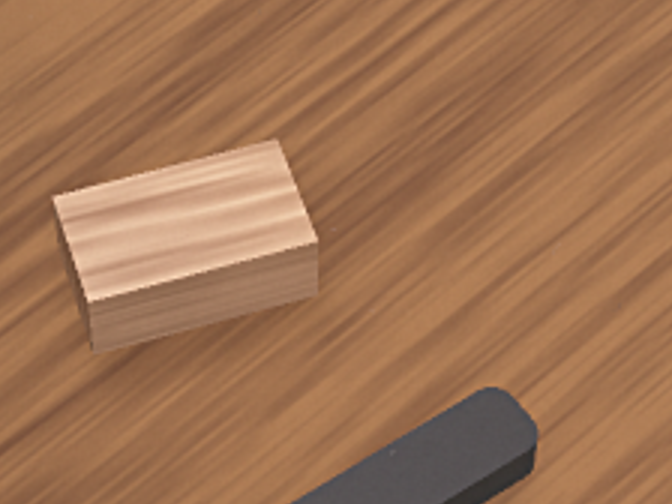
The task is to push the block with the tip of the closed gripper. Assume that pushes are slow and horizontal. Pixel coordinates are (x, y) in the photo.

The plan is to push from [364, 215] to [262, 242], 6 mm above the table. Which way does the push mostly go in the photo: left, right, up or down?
left

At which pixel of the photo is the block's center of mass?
[185, 246]

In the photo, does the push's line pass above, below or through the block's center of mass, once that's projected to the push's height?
Through it

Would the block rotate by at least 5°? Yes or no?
No
